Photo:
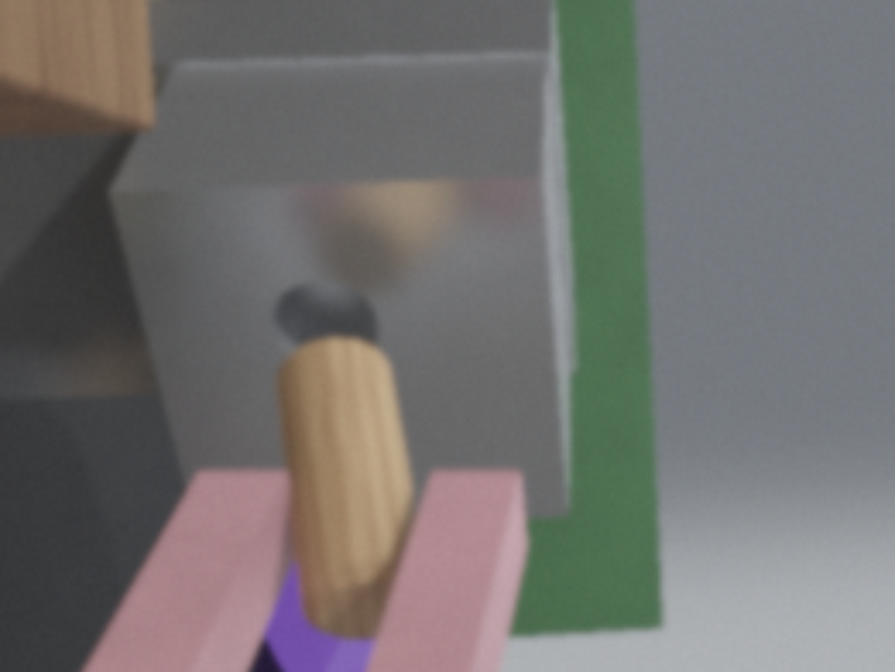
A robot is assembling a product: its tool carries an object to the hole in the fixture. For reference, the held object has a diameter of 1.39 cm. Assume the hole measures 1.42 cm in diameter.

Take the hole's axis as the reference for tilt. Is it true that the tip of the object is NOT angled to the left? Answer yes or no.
no

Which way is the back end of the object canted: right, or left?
It's canted right.

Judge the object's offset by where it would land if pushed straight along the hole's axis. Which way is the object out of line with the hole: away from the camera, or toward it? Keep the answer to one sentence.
It is out of line toward the camera.

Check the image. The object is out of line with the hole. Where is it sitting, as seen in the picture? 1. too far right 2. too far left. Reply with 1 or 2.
1

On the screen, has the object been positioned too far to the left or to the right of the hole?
It has been positioned too far to the right.

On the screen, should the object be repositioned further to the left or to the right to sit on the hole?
It should be repositioned further to the left.

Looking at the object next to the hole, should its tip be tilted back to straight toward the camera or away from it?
Its tip should be tilted back away from the camera.
